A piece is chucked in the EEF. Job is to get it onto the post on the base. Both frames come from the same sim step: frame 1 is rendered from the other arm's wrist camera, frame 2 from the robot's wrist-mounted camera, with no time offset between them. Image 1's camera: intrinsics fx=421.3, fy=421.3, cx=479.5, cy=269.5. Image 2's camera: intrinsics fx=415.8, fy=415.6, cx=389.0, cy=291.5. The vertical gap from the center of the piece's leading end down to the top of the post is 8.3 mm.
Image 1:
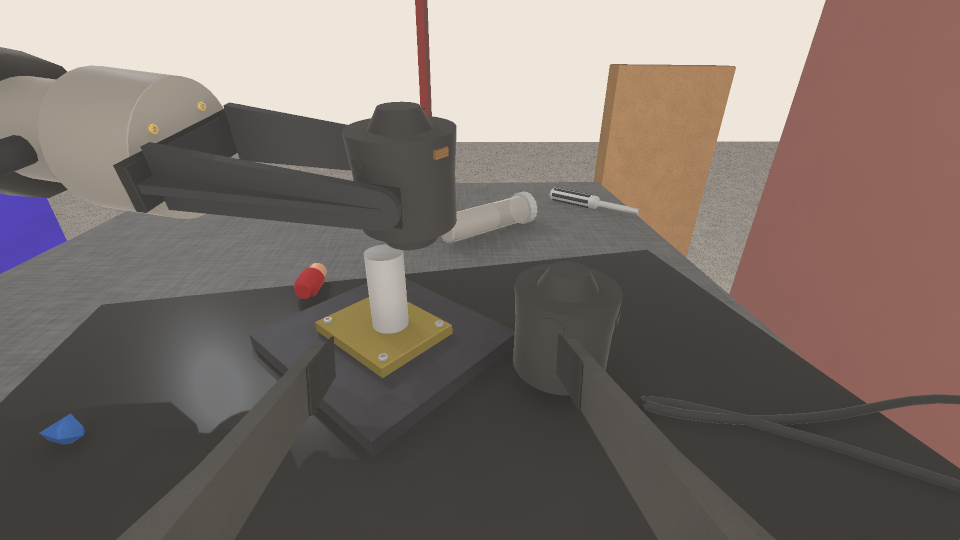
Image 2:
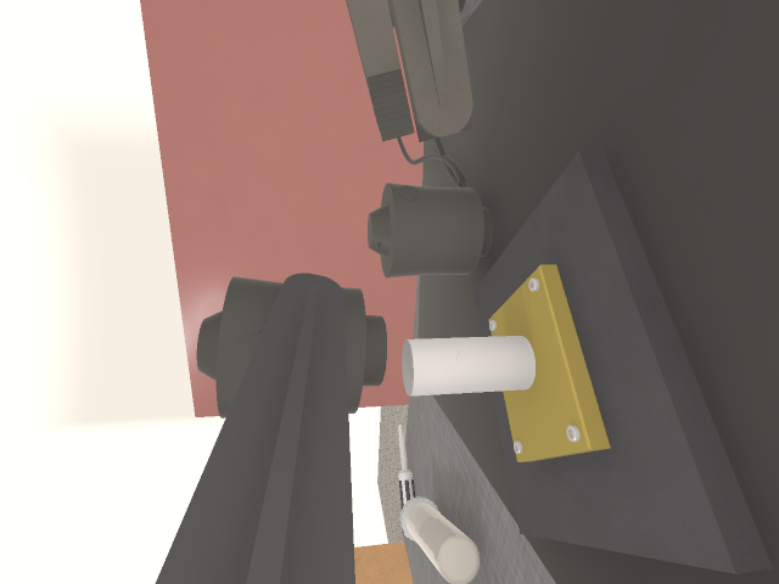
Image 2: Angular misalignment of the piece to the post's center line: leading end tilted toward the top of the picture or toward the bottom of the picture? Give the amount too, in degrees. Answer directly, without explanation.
down, 4 deg
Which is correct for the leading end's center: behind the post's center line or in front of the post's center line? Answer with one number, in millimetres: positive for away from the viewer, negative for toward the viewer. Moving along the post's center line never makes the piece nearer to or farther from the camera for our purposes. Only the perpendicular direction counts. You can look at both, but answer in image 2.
+13.9
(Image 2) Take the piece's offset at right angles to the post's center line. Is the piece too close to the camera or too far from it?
Too far
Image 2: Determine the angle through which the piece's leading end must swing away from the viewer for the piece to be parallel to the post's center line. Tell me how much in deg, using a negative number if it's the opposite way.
-3
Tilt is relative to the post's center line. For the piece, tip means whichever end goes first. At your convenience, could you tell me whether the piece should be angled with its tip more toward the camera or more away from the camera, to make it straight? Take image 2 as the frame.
Toward
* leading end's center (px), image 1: (411, 237)
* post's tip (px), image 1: (383, 252)
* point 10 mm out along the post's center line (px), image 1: (381, 235)
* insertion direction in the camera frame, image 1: [-0.01, 0.89, 0.46]
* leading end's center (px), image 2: (379, 350)
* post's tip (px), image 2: (407, 367)
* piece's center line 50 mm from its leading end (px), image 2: (252, 346)
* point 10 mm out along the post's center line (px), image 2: (381, 368)
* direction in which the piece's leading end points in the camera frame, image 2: [0.97, 0.06, 0.22]
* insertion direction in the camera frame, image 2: [0.99, -0.01, 0.17]
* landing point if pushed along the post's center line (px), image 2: (399, 349)
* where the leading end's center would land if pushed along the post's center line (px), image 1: (412, 251)
